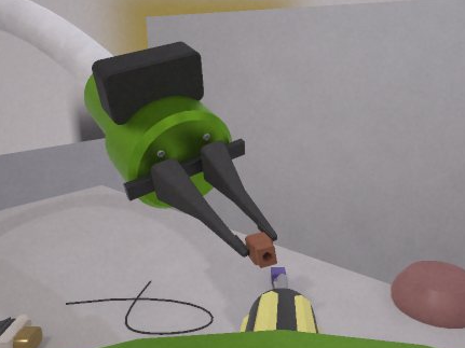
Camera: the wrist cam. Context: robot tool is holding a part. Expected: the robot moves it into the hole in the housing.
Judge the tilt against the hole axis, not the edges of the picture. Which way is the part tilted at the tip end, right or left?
Right

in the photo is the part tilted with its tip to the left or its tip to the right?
right

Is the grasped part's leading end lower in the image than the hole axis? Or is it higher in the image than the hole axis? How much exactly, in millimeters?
Lower, 0.8 mm

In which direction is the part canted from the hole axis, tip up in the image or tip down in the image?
Down

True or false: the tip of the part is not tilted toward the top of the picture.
True

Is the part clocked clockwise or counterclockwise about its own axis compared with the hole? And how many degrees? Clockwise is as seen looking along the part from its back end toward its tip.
Can't tell exactly from this view: somewhere between 4.0° clockwise and 24.0° counterclockwise. I'd look again from closer, or from another side.
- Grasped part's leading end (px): [282, 278]
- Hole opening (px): [267, 257]
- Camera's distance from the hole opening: 23.2 cm
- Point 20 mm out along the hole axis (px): [278, 270]
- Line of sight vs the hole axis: 25.5°
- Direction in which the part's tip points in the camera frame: [0.01, -0.01, 1.00]
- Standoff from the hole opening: 28.4 mm
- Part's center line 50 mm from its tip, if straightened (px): [325, 329]
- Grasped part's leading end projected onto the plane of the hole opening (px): [265, 258]
